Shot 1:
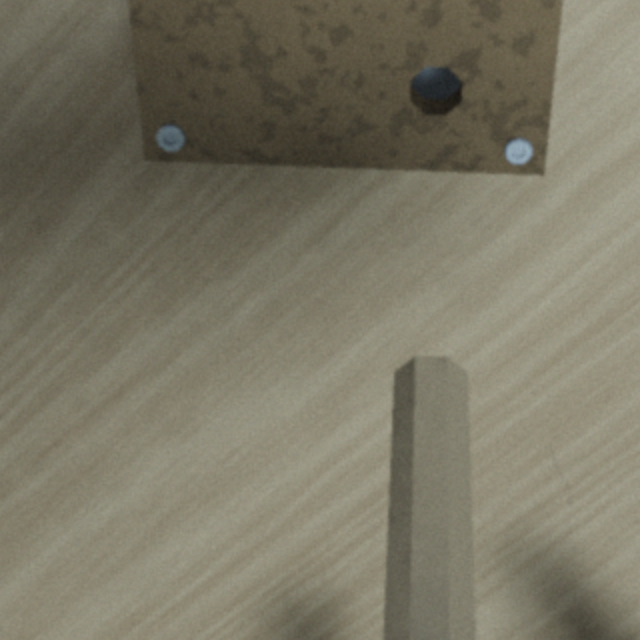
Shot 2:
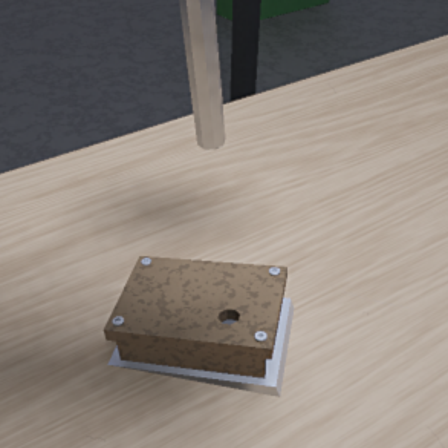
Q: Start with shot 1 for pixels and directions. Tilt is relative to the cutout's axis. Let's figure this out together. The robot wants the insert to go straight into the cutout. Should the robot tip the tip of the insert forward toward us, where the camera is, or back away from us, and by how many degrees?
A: Back away from us, 4 degrees.

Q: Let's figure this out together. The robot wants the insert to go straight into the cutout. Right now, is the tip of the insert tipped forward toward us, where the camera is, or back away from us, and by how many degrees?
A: Forward toward us, 4 degrees.

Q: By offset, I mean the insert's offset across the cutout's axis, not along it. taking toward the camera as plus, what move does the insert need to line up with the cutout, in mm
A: +1.5 mm

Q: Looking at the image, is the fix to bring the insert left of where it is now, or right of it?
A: The fix is to bring it right.
